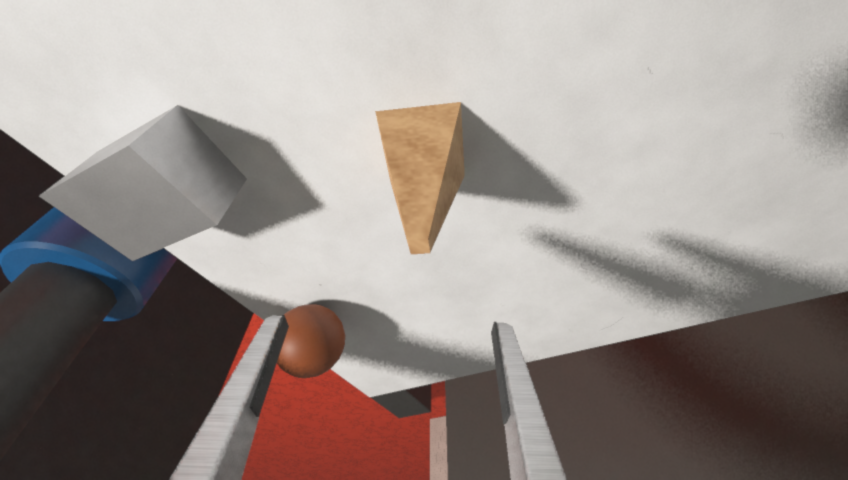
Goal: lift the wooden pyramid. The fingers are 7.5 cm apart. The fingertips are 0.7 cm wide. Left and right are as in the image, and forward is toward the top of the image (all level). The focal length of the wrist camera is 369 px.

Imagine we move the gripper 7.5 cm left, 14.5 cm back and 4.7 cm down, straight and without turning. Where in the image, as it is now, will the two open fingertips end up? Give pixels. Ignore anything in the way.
(253, 379) and (357, 382)

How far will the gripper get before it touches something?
All the way

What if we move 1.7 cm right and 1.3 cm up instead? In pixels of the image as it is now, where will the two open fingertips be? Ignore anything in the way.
(327, 353) and (547, 359)

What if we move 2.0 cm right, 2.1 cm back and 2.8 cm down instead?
(359, 297) and (522, 302)

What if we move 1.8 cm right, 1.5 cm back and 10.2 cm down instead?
(372, 190) and (498, 194)

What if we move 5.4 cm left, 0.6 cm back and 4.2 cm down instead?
(199, 249) and (362, 254)

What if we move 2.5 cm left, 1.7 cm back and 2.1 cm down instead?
(254, 302) and (425, 307)

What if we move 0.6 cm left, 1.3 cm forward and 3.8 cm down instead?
(290, 224) and (471, 230)

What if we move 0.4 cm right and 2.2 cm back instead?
(311, 352) and (495, 358)

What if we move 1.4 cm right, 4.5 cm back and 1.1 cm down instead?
(348, 356) and (507, 361)
